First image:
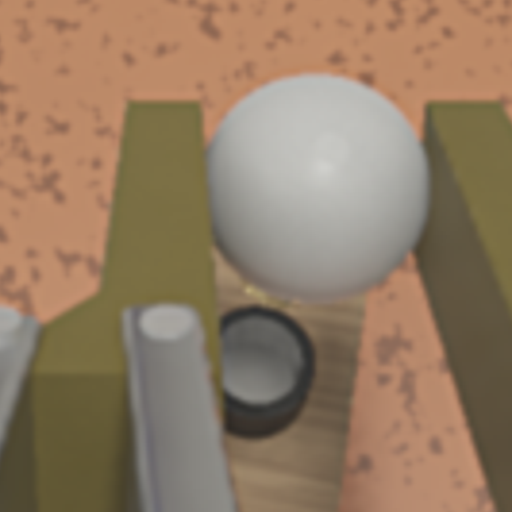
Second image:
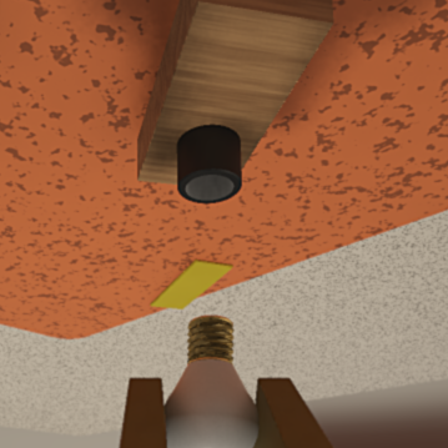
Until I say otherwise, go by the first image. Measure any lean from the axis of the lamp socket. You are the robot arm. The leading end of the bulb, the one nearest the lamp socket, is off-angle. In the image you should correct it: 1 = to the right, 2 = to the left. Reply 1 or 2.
1

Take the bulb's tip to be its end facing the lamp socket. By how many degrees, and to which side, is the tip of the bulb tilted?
4° to the left

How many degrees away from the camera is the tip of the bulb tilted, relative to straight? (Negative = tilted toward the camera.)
4°

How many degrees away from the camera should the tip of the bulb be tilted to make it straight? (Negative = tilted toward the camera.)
-4°

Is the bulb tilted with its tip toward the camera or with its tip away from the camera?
It's tilted 4° with its tip away from the camera.
